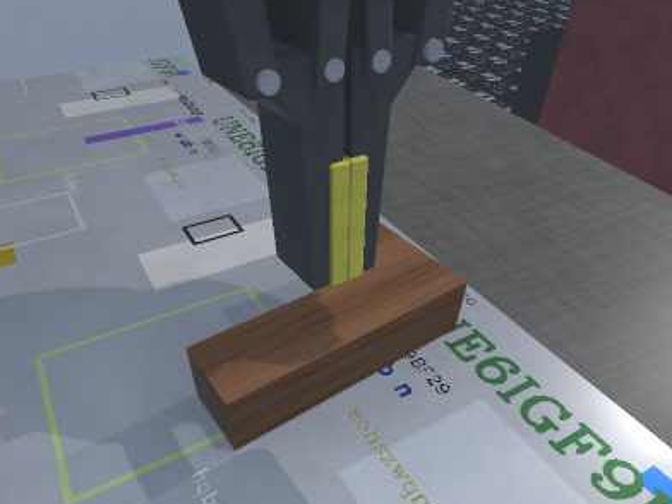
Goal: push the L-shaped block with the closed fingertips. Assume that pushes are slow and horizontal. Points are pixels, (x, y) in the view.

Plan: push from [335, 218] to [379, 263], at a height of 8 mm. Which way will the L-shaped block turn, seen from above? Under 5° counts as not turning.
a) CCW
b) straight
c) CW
c
